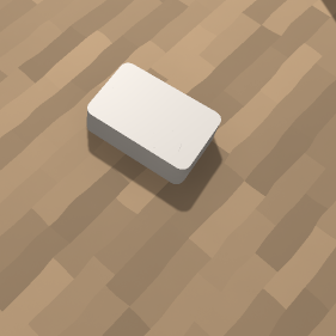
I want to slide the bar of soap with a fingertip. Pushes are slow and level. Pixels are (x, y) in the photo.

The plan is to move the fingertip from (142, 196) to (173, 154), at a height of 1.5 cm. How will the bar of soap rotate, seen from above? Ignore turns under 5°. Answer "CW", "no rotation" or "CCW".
CCW
